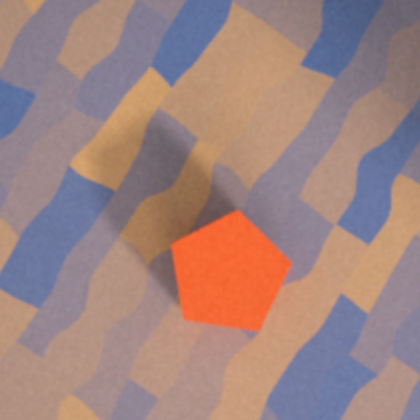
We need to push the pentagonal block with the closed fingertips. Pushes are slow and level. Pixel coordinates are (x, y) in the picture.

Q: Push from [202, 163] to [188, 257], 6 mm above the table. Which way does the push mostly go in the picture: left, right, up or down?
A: down

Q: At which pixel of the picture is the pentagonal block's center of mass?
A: [225, 271]

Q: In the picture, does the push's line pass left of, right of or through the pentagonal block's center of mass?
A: Left of it

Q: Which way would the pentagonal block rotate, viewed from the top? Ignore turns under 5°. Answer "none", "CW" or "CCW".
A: CCW
